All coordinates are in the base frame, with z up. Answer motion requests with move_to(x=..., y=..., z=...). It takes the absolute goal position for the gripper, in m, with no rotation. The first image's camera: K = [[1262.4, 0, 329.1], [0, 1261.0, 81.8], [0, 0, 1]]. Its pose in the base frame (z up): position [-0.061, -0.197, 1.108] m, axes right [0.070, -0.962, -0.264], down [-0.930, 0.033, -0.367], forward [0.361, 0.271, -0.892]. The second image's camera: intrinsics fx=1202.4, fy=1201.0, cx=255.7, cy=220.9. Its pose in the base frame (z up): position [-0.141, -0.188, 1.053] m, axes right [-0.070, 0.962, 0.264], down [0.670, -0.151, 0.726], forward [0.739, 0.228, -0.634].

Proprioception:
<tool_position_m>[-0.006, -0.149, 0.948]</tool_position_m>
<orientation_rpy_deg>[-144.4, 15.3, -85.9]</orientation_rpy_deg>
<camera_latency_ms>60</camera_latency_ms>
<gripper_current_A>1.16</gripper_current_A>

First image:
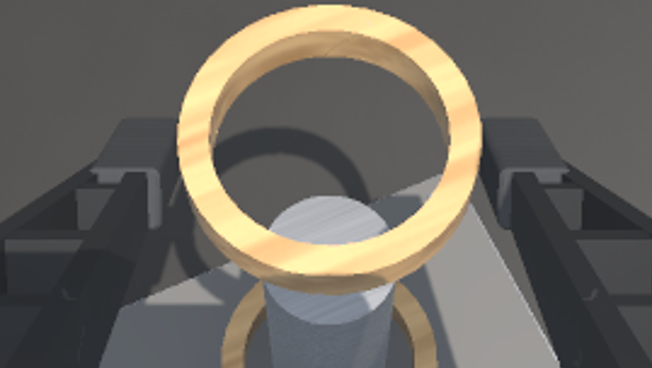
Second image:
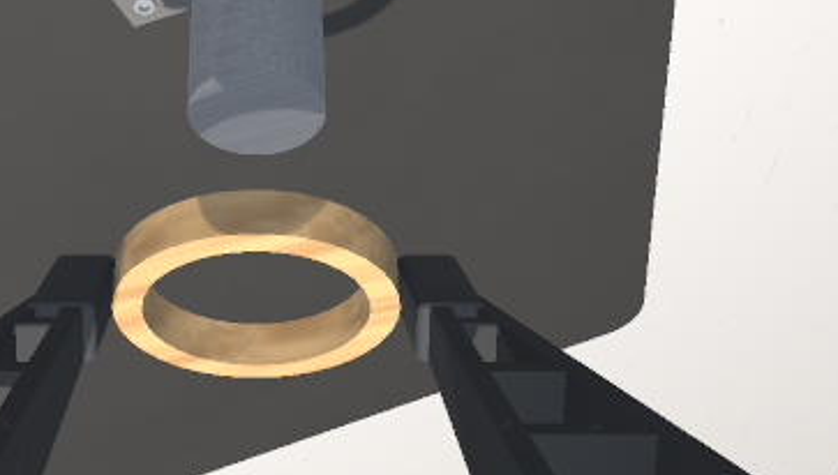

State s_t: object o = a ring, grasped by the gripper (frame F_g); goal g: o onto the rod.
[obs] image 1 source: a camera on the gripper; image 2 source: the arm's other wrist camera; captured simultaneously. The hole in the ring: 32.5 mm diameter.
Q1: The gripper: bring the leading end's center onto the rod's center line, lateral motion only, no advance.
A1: move_to(x=-0.011, y=-0.150, z=0.949)
